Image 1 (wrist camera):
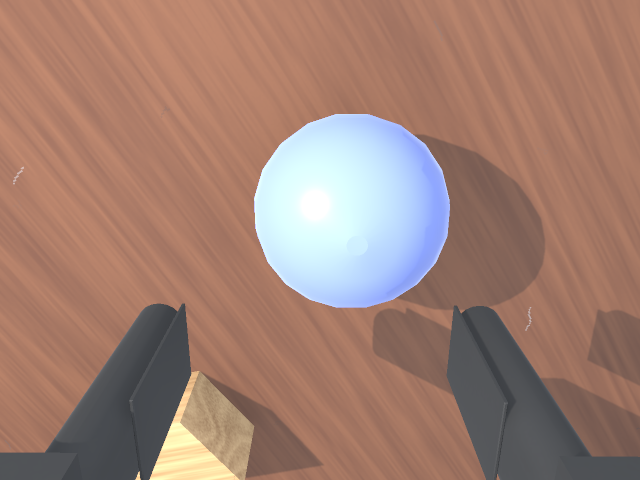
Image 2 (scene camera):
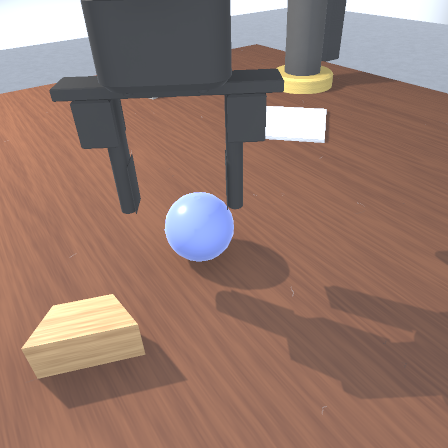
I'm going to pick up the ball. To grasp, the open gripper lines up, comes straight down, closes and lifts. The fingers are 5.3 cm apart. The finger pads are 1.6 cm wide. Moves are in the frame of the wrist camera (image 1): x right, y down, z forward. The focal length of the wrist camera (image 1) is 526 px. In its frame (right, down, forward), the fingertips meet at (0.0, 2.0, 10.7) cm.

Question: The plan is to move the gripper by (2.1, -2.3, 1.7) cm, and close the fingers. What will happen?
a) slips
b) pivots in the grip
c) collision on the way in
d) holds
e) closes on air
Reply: c

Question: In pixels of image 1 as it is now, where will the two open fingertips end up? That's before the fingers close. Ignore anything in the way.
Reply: (295, 227) and (522, 228)

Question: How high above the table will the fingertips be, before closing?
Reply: 3.1 cm

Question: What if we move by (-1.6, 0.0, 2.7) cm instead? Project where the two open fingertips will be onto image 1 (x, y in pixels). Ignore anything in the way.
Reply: (152, 319) and (360, 320)

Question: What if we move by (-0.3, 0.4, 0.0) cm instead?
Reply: (172, 357) and (433, 359)

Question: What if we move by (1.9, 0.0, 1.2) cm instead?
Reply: (286, 329) and (522, 331)

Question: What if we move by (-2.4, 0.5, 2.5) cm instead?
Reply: (119, 340) and (330, 341)

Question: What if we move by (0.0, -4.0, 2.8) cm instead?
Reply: (215, 160) and (422, 162)

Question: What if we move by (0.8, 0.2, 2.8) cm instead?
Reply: (246, 327) and (454, 329)

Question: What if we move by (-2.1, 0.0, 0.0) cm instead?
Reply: (85, 339) and (347, 341)
